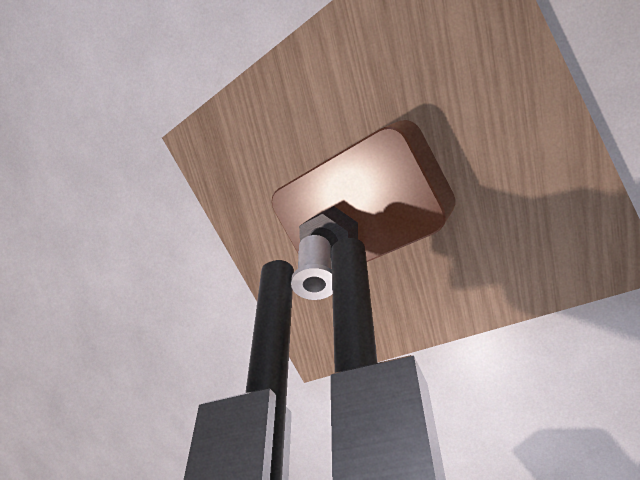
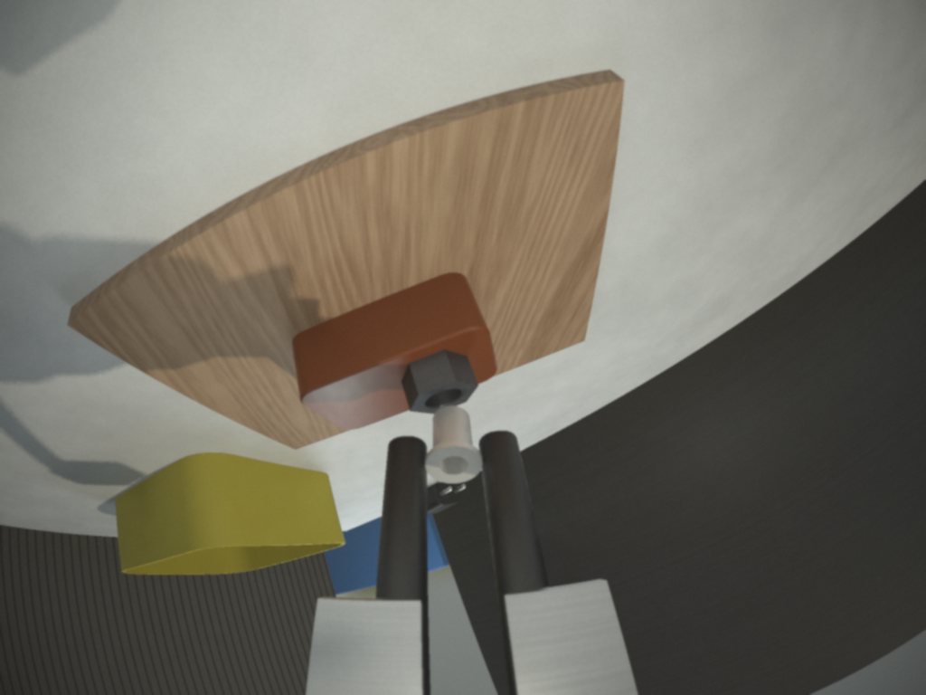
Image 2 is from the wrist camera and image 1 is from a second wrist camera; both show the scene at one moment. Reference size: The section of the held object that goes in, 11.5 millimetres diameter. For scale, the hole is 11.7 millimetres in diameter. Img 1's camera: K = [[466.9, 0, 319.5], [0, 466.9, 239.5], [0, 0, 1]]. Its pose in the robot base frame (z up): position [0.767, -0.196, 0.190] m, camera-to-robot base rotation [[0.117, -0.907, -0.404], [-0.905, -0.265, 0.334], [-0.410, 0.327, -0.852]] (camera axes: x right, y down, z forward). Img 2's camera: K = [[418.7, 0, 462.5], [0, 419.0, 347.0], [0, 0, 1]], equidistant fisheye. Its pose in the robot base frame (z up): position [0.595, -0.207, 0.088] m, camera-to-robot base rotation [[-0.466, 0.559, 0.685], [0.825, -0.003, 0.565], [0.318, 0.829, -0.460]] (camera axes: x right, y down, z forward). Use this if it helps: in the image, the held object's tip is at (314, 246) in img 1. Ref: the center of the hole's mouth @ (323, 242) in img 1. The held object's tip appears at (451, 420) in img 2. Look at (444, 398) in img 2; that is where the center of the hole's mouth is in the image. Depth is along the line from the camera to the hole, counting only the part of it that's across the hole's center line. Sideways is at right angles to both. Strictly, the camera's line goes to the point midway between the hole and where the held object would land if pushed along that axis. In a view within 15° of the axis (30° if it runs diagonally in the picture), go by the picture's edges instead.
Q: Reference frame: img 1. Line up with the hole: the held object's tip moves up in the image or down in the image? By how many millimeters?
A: Down, 1 mm
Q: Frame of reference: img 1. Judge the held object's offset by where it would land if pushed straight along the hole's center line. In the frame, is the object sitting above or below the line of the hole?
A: Above
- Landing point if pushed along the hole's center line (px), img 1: (322, 240)
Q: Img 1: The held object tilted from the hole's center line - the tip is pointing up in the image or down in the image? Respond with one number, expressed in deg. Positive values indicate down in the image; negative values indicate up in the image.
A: -32
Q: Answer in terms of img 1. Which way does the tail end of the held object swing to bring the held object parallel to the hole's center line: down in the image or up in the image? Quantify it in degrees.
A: Up, 32°
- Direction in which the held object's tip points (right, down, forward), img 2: [-0.06, -0.54, 0.84]
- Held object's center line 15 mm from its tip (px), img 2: (453, 456)
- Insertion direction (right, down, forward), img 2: [-0.32, -0.83, 0.46]
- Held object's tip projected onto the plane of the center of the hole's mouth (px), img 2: (444, 399)
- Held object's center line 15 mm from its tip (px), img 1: (314, 276)
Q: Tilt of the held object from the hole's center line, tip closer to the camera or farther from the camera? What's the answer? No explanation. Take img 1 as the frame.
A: Farther
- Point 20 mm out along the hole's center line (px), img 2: (464, 458)
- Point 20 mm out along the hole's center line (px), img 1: (299, 262)
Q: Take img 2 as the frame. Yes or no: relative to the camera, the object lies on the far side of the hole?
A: Yes
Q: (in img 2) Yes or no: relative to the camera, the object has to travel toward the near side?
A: Yes
